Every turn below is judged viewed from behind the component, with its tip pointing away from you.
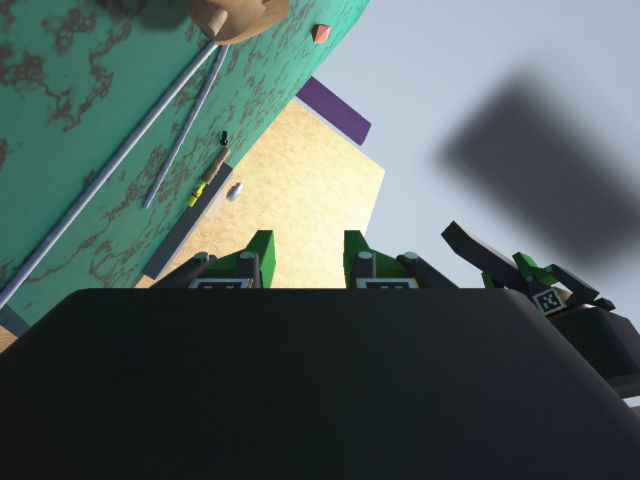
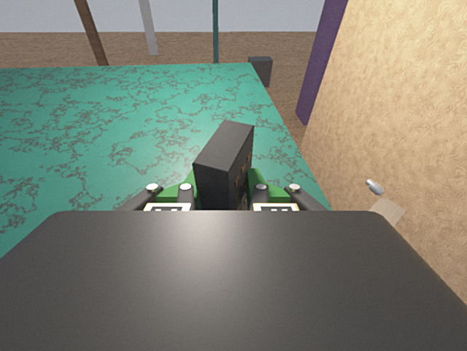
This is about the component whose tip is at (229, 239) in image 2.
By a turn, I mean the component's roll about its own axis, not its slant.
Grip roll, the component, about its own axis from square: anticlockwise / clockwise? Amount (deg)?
20° clockwise
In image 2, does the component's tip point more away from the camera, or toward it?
Away
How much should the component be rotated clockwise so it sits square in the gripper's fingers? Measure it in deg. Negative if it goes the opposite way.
-20
